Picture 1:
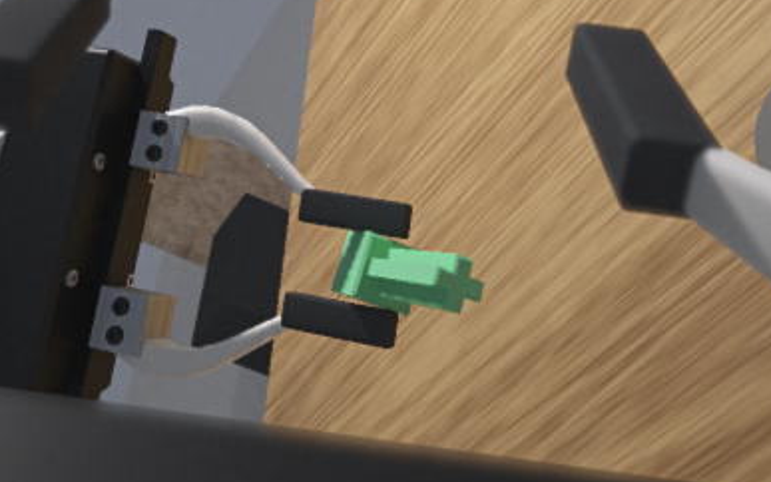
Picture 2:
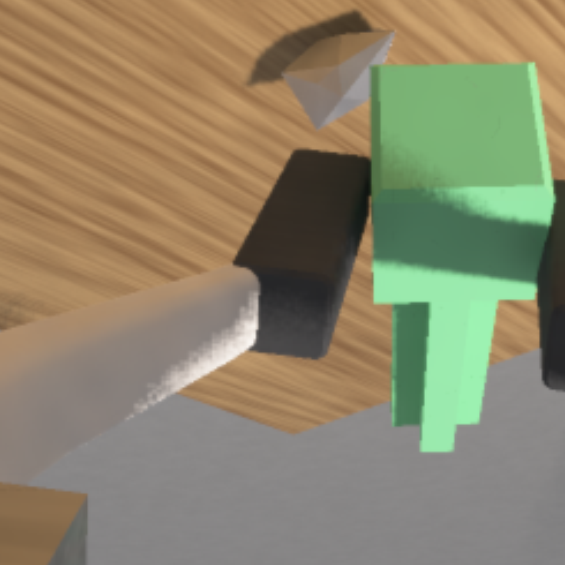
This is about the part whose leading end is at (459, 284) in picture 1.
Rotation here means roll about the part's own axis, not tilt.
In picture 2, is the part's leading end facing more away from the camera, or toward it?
Away

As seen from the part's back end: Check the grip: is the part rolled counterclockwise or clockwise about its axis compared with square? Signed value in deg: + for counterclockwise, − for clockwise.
9

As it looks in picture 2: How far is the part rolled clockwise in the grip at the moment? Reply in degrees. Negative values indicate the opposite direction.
-9
